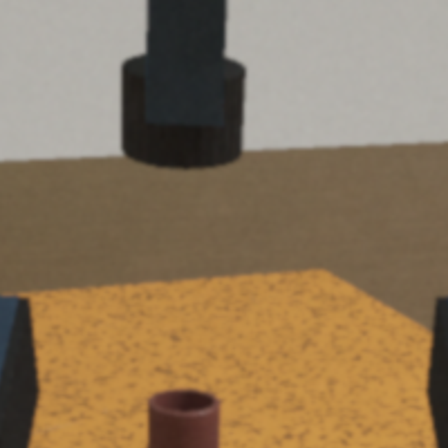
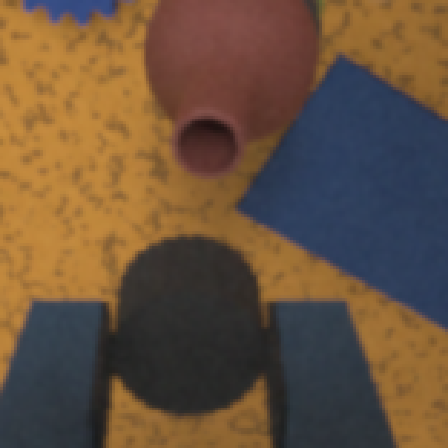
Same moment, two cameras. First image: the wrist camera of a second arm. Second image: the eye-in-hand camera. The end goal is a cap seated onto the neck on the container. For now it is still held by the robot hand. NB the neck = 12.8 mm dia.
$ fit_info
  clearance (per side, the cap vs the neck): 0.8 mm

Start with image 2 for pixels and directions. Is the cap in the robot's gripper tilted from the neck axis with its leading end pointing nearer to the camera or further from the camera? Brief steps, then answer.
Leading end at [189, 297]
10 mm back along its center line: [189, 339]
If it were straight, that would be at [179, 340]
The difference has a component of 2.4 px nearer to the camera
At about 6.28 px/mm, that's 2.4 / 6.28 = 0.4 mm
Its rear end leans asin(0.4 / 10) = 2° that way, so its leading end points further from the camera
Answer: further
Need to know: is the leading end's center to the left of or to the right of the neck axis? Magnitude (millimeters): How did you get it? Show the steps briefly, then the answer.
Leading end at [189, 297], neck at [207, 146]
Gap along the axis ≈ 44.3 mm
Pushed straight on, it lands at [222, 152]
Its miss has a component of 15.6 px to the right
Scale that way ≈ 5.87 px/mm
Offset = 15.6 / 5.87 = 2.7 mm
Answer: 2.7 mm right
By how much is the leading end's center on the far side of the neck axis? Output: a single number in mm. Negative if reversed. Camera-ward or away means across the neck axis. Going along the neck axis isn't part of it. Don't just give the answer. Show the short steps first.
Image 2: leading end at [189, 297], neck at [207, 146]
Image 1: leading end at [181, 150], neck at [184, 400]
Let g be the gap along the axis, d the offset away from image 2's camera, and s the offset to the right in image 2
s ≈ 2.7 mm
In image 2 it looks 19.9 mm out along the axis: 0.44 g + 0.9 d - 0.02 s = 19.9
In image 1 it looks 40.6 mm out along the axis: 0.94 g + 0.08 d - 0.35 s = 40.6
Solving: g = 44.1 mm, d = 0.6 mm
Answer: 0.6
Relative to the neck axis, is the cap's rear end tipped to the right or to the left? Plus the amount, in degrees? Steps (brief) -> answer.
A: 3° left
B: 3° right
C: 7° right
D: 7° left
Leading end at [189, 297]
10 mm back along its center line: [189, 339]
If it were straight, that would be at [179, 340]
The difference has a component of 9.5 px to the right
At about 7.8 px/mm, that's 9.5 / 7.8 = 1.2 mm
Its rear end leans asin(1.2 / 10) = 7° that way, so its leading end points to the left
Answer: C
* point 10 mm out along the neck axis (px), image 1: [185, 346]
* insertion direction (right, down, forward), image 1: [-0.03, 0.94, 0.34]
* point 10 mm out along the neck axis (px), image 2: [200, 173]
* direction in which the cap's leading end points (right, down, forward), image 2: [0.00, -0.60, 0.80]
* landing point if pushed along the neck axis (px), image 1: [177, 405]
